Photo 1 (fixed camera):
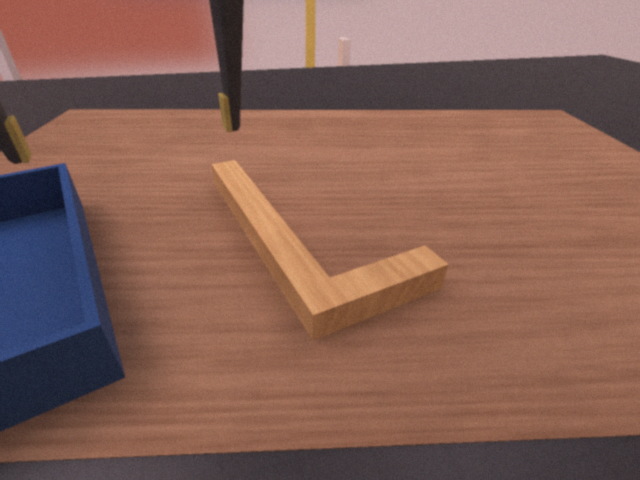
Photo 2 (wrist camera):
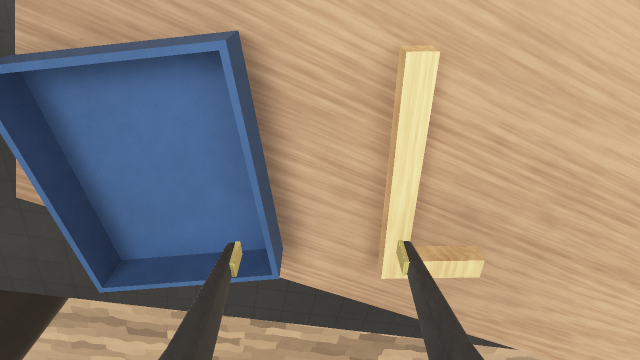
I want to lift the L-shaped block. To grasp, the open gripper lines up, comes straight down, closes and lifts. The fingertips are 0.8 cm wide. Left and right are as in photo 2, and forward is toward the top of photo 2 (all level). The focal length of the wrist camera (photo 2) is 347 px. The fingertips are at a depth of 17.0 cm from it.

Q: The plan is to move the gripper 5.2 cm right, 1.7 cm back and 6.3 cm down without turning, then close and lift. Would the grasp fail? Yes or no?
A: No

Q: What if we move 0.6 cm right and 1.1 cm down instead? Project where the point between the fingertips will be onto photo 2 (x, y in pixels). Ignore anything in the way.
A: [331, 232]

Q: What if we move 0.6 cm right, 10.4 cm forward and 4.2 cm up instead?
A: [347, 29]
